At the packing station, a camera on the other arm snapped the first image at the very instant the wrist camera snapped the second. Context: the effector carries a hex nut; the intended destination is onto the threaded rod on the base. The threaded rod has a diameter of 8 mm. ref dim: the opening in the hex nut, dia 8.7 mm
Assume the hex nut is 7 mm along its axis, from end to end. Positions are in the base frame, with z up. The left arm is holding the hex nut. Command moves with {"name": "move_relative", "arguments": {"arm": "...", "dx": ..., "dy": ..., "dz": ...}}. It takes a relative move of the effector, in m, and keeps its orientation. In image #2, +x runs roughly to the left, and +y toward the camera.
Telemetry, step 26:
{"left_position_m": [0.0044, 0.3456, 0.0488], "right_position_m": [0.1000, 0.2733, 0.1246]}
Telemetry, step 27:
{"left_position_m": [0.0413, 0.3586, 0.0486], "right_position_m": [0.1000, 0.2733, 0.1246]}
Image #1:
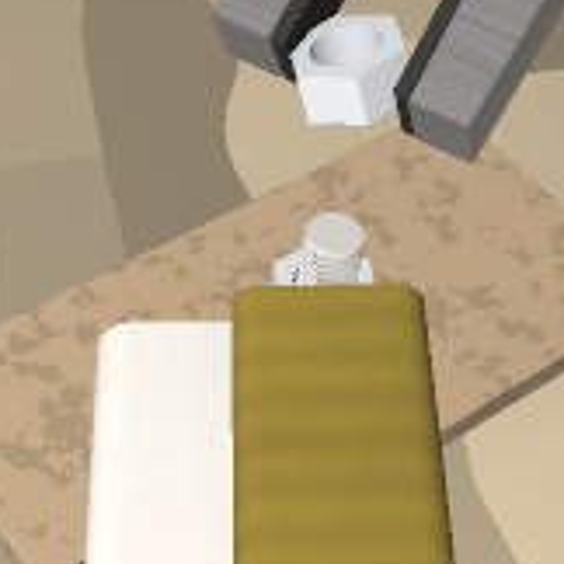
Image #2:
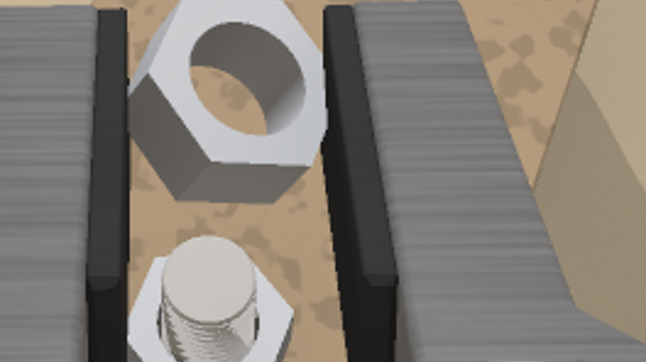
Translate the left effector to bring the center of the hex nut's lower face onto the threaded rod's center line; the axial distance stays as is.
{"name": "move_relative", "arguments": {"arm": "left", "dx": -0.0002, "dy": 0.0015, "dz": 0.0000}}
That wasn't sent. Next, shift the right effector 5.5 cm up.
{"name": "move_relative", "arguments": {"arm": "right", "dx": 0.0000, "dy": 0.0000, "dz": 0.0550}}
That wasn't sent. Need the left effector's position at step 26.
[0.0044, 0.3456, 0.0488]
